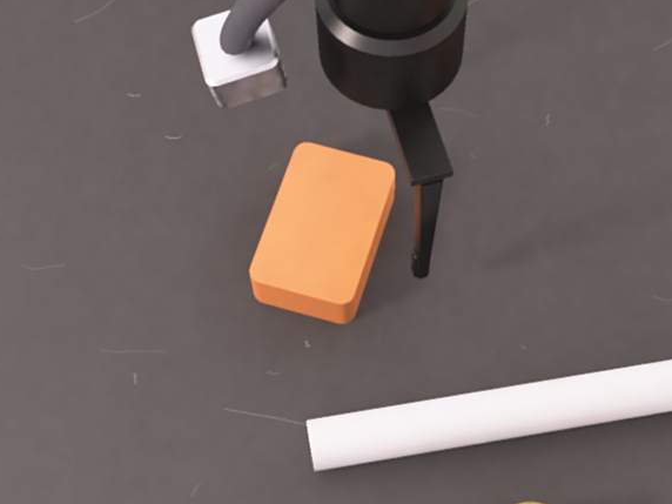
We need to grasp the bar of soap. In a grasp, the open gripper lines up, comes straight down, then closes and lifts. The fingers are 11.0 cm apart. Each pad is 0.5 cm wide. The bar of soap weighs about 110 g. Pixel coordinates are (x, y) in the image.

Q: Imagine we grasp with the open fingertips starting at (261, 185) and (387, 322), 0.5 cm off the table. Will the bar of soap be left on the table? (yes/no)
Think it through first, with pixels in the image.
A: Way in: clear.
The fingers overlap it by 2.1 cm from their tips.
Width at the pads: 7.2 cm
Once gripped, the pads press on it about 25° from head-on.
Weight: about 110 g
Center of mass: (324, 232), 0.7 cm horizontally from the middle of where it's gripped
The pads can hold that.
Answer: no
